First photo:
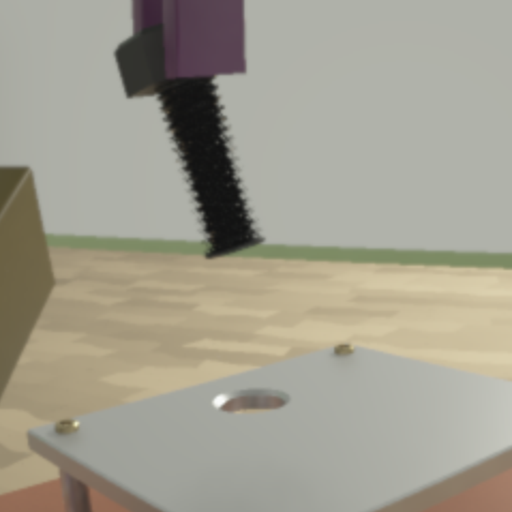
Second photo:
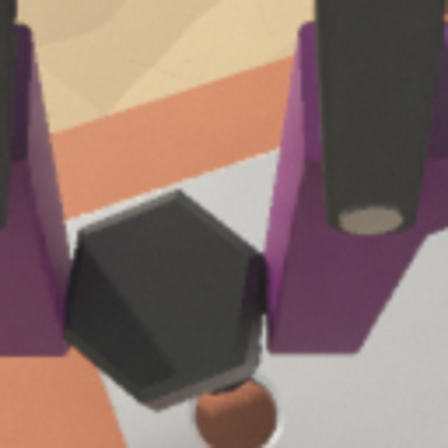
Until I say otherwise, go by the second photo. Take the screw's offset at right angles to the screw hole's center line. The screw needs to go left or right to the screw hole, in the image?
Right

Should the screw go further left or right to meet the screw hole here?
right

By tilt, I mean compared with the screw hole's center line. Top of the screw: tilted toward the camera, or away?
Toward

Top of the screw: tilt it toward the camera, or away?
Away

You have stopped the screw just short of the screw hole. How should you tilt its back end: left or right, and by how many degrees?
Right, 8°

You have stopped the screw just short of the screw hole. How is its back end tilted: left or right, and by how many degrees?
Left, 8°
